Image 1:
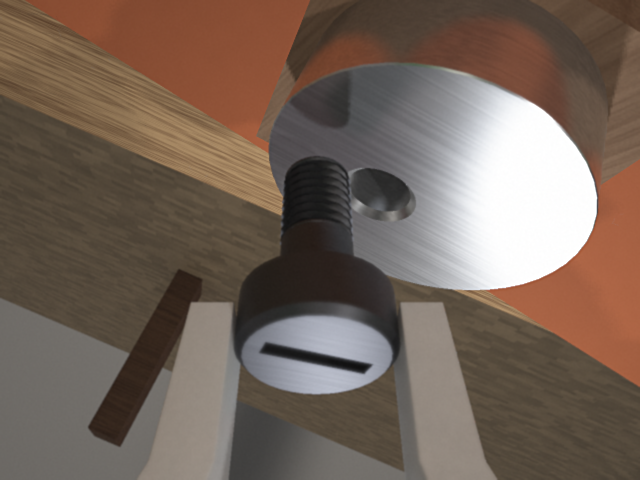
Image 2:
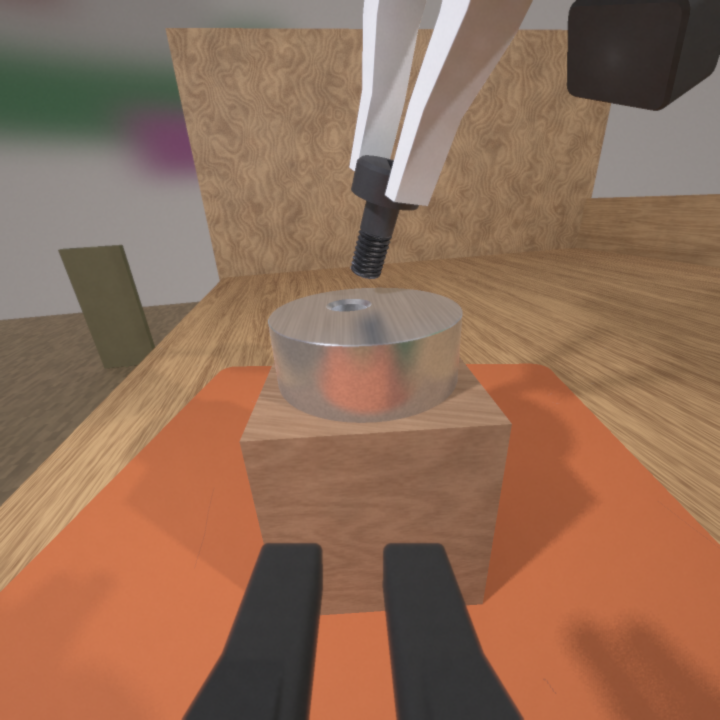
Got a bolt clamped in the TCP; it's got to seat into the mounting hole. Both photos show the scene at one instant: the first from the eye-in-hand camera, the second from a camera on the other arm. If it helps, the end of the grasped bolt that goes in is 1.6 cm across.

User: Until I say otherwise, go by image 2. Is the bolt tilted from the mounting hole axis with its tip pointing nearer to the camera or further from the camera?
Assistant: Further
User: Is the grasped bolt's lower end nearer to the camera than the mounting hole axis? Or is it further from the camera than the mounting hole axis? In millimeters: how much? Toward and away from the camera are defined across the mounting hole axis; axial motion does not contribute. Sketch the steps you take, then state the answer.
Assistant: Image 2: tip at (365, 271), mounting hole at (348, 304)
Image 1: tip at (316, 180), mounting hole at (376, 196)
Let g be the gap along the axis, d the offset away from image 2's camera, and s the offset to the right in image 2
s ≈ 8.8 mm
In image 2 it looks 15.8 mm out along the axis: 0.96 g + 0.27 d - 0.01 s = 15.8
In image 1 it looks -14.7 mm across the axis (right is positive): -0.97 d + 0.24 s = -14.7
Solving: g = 11.7 mm, d = 17.3 mm
So: Further, 17.3 mm
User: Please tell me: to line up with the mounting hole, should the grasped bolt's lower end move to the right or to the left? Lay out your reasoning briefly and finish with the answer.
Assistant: Tip at (365, 271), mounting hole at (348, 304)
Gap along the axis ≈ 11.6 mm
Pushed straight in, it lands at (366, 294)
Its miss has a component of 18.0 px to the right
Scale that way ≈ 2.04 px/mm
Offset = 18.0 / 2.04 = 8.8 mm
So: Left
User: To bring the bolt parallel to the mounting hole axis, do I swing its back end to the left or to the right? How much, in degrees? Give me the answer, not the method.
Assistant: Left, 16°
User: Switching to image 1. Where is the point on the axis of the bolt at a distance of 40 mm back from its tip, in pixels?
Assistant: (316, 320)
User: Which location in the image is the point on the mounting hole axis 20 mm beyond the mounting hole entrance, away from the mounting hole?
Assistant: (354, 255)
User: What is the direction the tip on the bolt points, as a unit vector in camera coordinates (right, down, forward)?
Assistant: [0.00, -0.74, 0.67]
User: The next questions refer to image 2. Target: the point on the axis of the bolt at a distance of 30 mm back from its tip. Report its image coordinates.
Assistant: (381, 210)
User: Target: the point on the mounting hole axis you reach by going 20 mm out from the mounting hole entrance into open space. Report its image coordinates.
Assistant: (346, 260)
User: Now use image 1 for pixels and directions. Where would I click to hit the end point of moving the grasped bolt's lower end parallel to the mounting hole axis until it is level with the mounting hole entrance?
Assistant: (332, 146)
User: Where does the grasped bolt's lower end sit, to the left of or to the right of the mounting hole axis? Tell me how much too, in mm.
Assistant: Left, 15.5 mm
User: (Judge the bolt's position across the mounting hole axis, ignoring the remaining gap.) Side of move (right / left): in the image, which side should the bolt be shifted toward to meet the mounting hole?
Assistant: Right
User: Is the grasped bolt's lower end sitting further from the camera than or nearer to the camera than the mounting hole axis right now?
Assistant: Nearer
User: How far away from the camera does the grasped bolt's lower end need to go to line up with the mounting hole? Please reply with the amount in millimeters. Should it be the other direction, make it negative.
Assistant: 11.8
